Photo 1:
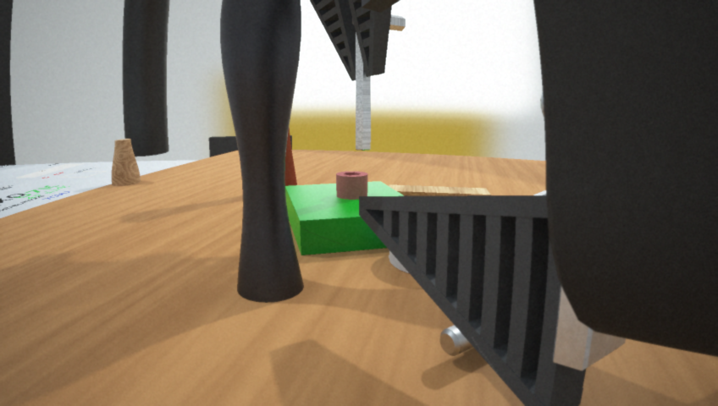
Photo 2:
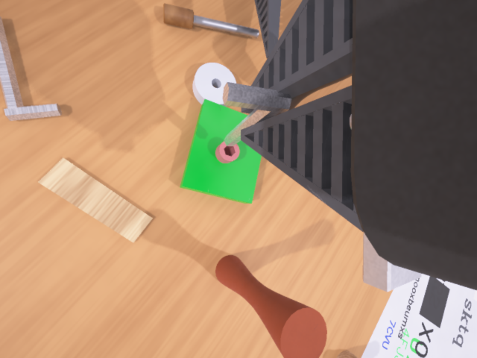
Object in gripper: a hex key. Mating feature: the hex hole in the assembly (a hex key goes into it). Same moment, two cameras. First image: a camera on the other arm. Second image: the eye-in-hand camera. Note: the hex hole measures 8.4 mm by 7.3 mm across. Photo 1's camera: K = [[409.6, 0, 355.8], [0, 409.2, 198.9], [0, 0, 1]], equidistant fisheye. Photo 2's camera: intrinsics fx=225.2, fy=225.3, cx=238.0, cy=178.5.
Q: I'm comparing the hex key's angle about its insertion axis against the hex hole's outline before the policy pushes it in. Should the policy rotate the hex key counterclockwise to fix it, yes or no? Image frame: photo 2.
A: No.

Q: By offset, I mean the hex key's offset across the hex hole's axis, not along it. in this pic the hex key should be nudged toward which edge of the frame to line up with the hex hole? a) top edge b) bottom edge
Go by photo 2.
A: b

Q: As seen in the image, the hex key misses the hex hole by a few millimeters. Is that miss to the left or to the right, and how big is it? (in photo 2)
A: To the left, 4 mm
